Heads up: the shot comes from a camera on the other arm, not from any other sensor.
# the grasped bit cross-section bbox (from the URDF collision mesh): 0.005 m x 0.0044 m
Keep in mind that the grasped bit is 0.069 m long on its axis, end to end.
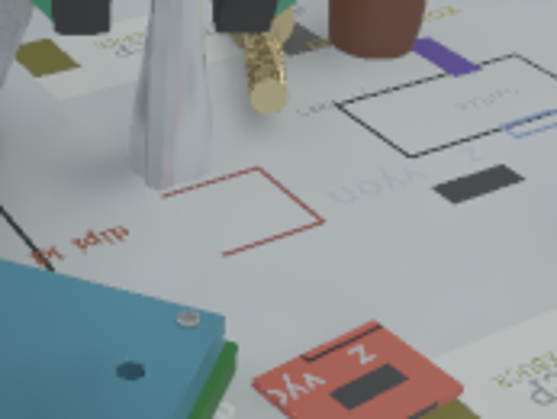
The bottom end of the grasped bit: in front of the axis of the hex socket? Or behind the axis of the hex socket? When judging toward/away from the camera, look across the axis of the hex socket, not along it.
Behind
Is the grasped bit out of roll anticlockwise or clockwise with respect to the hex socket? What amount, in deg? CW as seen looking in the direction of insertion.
Unclear from this view: probably between 26 degrees clockwise and 13 degrees anticlockwise. I'd look again from closer, or from another side.
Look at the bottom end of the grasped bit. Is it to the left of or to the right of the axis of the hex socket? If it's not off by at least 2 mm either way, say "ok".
Right
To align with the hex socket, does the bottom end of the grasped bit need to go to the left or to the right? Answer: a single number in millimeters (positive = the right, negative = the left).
-4
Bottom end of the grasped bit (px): (158, 184)
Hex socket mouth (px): (130, 369)
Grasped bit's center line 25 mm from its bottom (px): (165, 40)
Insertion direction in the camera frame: [-0.02, 0.81, 0.58]
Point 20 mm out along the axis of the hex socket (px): (132, 277)
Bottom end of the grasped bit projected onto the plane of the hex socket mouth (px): (152, 342)
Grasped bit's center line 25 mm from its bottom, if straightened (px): (163, 43)
